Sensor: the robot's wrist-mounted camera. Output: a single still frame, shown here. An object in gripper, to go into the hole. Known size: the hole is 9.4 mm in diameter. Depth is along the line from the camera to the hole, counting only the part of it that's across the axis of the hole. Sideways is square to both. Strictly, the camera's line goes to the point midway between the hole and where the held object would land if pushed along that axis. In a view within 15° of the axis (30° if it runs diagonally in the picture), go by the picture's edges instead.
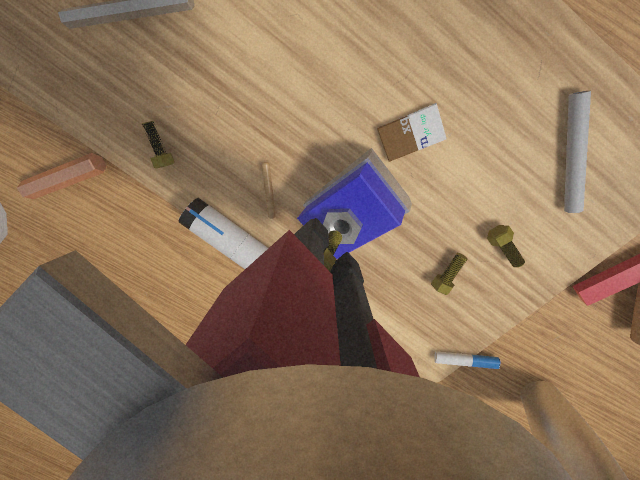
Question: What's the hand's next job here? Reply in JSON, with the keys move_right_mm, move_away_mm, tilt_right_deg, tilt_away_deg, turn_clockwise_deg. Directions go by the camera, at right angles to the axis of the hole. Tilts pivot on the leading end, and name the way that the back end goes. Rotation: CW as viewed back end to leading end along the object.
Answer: {"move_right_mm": 0.4, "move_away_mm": 0.1, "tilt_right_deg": 0, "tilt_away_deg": 0, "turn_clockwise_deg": 0}
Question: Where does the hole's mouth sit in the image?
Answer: [340, 228]
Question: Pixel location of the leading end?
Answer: [335, 236]
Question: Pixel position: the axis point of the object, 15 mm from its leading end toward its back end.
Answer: [326, 252]
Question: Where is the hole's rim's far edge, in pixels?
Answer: [337, 234]
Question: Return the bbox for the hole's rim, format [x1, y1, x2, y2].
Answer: [332, 221, 348, 235]
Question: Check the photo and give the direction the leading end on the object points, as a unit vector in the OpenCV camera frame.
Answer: [0.34, -0.54, 0.77]
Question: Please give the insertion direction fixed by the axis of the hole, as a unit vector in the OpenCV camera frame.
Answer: [0.34, -0.54, 0.77]
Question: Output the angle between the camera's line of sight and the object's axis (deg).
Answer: 38°
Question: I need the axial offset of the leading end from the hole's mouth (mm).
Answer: 8 mm
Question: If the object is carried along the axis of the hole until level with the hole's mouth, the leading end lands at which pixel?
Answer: [340, 228]
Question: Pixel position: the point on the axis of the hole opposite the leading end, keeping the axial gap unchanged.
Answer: [336, 236]
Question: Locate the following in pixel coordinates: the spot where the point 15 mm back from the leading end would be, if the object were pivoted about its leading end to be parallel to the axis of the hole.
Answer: [326, 252]
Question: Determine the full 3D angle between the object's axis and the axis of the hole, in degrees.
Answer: 0°
